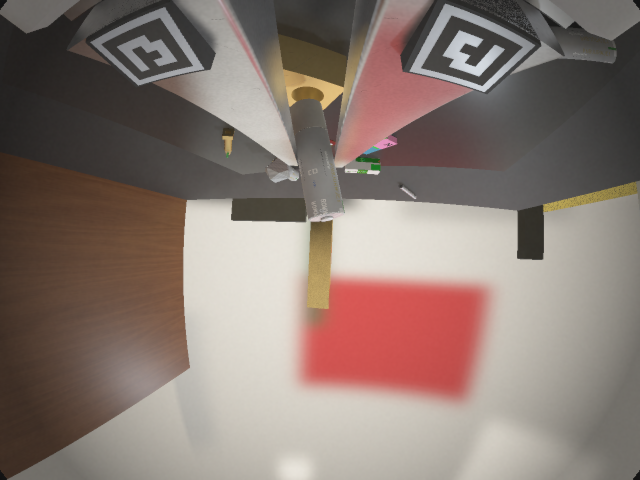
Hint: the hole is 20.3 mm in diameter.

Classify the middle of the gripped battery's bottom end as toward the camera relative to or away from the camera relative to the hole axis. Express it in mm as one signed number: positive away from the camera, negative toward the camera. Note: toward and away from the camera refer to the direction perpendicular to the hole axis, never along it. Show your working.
Tip at (305, 108), hole at (307, 95)
Gap along the axis ≈ 14.3 mm
Pushed straight in, it lands at (307, 88)
Its miss has a component of 7.1 px toward the camera
Scale that way ≈ 0.9 px/mm
Offset = 7.1 / 0.9 = 7.9 mm
So: -7.9
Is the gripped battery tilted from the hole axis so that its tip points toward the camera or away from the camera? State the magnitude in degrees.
5 degrees away
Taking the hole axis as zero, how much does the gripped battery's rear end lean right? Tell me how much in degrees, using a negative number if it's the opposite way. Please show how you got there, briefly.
Tip at (305, 108)
50 mm back along its center line: (321, 188)
If it were straight, that would be at (299, 191)
The difference has a component of 20.8 px right
At about 1.97 px/mm, that's 20.8 / 1.97 = 10.6 mm
Its rear end leans asin(10.6 / 50) = 12° that way, so its tip points left
So: 12
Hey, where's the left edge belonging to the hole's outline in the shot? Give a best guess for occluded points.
(291, 94)
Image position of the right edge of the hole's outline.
(323, 97)
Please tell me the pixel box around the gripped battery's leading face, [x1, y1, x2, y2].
[289, 98, 321, 116]
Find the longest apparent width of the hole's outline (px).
33
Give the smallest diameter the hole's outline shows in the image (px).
18
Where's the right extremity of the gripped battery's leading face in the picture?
(321, 106)
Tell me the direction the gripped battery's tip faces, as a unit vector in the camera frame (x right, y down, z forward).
[-0.17, -0.98, 0.09]
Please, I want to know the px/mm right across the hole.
1.6
